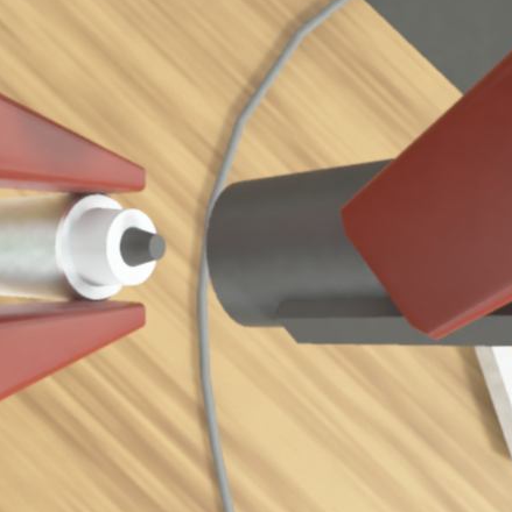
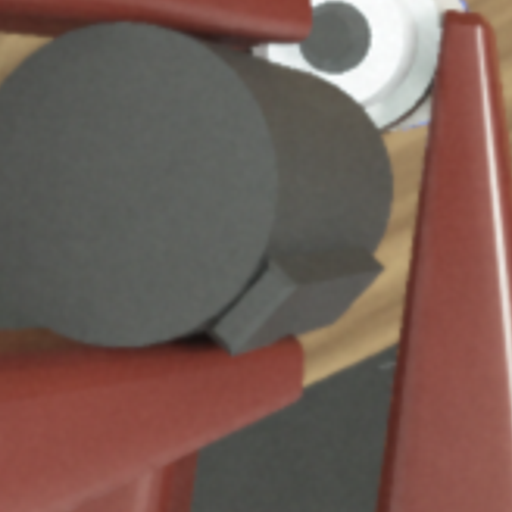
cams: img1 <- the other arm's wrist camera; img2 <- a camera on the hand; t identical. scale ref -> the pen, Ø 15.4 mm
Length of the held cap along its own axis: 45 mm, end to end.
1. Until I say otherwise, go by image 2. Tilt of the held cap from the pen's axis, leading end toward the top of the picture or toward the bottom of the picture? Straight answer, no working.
Down
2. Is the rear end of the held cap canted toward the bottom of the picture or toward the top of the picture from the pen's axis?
Up
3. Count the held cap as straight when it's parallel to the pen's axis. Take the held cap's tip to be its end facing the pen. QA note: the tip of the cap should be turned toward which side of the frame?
Left
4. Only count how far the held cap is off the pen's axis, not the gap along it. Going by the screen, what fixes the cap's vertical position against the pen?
Bring it higher
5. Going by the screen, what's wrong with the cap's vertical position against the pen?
It's low
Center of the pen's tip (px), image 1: (157, 247)
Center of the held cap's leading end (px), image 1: (246, 254)
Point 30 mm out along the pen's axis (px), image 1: (308, 247)
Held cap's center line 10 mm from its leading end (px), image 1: (311, 249)
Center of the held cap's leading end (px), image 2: (274, 187)
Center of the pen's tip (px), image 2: (327, 36)
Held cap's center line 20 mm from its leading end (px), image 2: (215, 186)
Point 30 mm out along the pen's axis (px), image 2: (280, 28)
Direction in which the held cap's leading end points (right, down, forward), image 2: [0.22, 0.05, 0.98]
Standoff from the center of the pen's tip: 27.9 mm
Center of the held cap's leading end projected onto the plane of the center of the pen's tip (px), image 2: (317, 173)
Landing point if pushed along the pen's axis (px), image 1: (105, 252)
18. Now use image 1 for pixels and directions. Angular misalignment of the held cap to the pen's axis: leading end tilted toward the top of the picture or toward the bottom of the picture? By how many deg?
4 degrees down
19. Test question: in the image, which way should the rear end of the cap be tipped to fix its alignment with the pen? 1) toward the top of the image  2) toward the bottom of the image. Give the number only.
2
